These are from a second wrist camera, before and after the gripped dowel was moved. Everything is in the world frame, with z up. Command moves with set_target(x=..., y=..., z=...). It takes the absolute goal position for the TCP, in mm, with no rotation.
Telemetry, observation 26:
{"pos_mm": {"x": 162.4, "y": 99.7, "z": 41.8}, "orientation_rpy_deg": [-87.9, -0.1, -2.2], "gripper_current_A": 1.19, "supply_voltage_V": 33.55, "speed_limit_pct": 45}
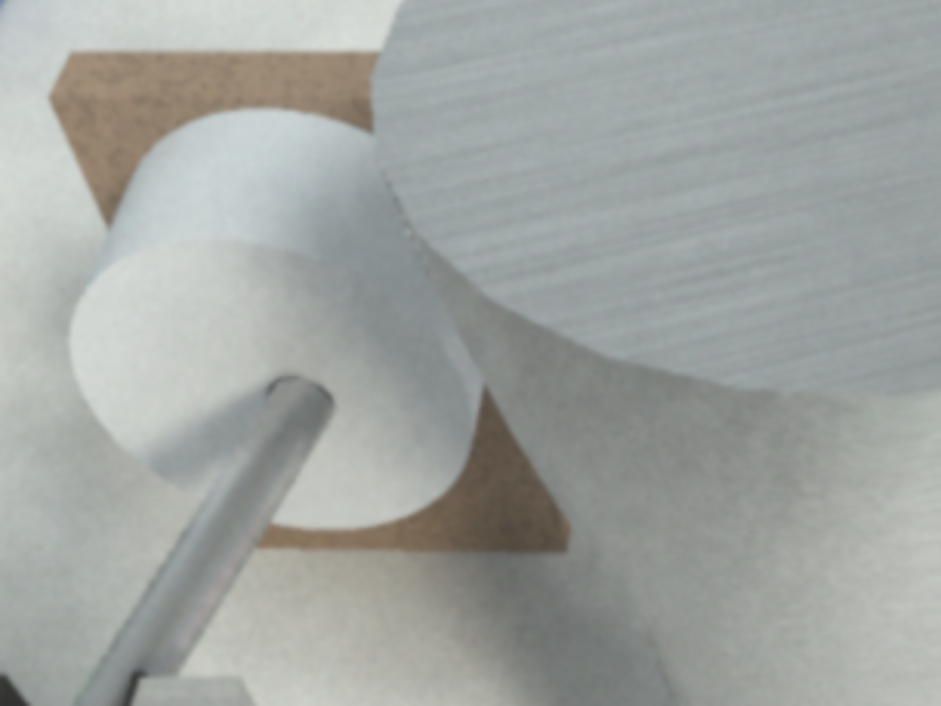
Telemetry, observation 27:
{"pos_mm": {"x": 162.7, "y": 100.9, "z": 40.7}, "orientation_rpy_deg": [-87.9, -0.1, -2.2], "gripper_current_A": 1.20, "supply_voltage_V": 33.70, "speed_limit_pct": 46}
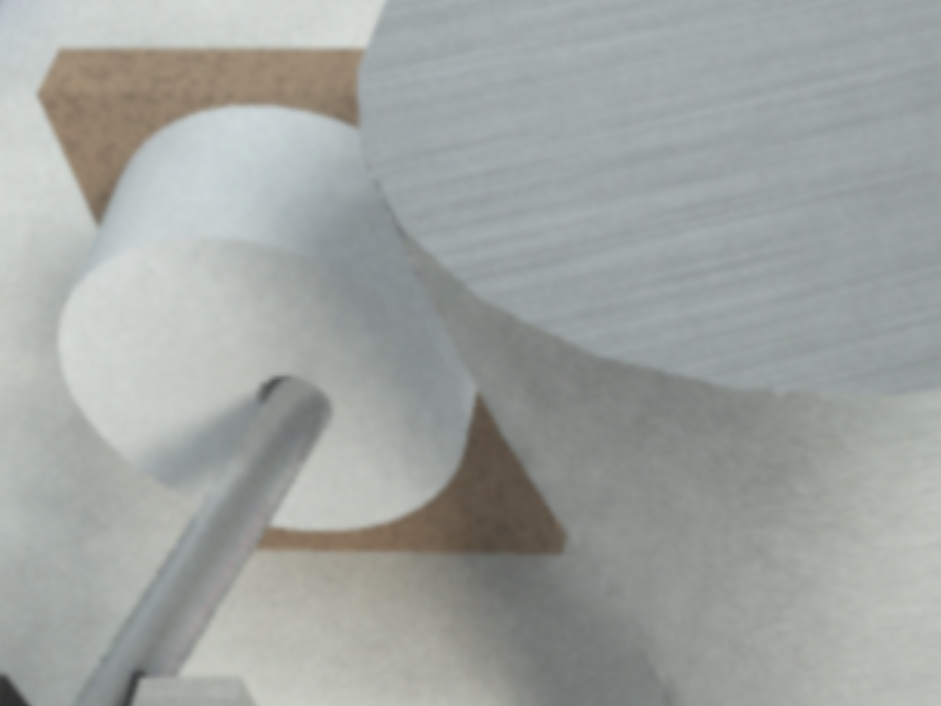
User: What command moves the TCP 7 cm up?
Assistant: set_target(x=162.7, y=100.9, z=110.7)
